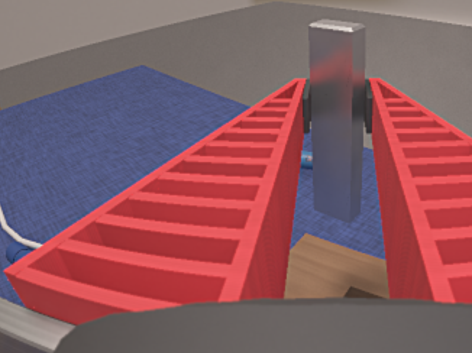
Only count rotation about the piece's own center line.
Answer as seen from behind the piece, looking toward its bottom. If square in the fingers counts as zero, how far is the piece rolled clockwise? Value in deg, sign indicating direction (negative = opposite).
+31.7

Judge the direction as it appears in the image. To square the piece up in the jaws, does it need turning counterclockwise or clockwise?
counterclockwise
